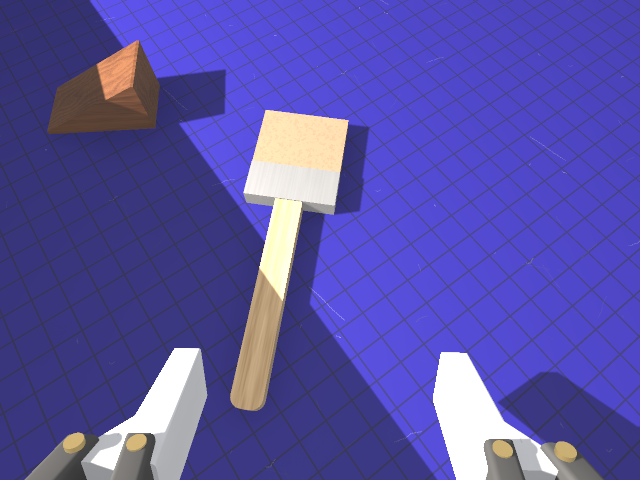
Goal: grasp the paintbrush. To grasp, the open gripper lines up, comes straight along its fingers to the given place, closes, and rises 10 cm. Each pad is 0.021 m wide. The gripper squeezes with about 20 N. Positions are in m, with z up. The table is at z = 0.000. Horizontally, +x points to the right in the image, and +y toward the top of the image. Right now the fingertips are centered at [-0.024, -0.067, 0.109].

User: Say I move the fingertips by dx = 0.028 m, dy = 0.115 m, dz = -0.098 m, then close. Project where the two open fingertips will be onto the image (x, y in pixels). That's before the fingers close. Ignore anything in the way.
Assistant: [304, 208] and [422, 209]

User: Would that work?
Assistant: No

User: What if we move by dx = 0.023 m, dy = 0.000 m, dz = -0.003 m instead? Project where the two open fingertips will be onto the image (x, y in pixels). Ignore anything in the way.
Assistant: [275, 374] and [503, 378]

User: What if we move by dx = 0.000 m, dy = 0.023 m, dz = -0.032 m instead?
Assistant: [228, 325] and [411, 328]

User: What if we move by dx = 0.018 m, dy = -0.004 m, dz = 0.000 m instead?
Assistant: [258, 386] and [493, 390]

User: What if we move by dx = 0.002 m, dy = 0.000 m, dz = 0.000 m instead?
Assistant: [210, 373] and [442, 377]

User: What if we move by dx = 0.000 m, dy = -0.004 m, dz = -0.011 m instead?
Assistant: [210, 388] and [430, 392]

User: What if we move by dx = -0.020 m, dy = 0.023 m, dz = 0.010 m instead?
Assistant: [145, 298] and [377, 302]

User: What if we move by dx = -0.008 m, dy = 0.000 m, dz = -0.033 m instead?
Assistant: [204, 381] and [394, 385]

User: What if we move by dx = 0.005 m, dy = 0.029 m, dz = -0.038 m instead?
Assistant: [244, 314] and [419, 317]
